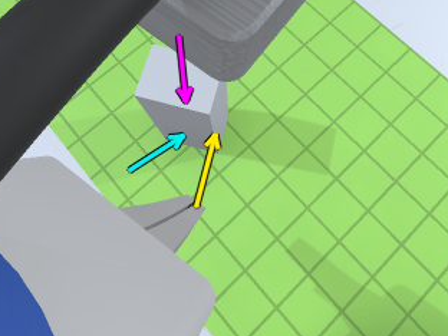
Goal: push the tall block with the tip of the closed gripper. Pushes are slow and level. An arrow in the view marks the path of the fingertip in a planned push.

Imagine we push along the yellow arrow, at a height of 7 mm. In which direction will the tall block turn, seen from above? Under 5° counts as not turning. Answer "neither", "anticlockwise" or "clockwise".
anticlockwise
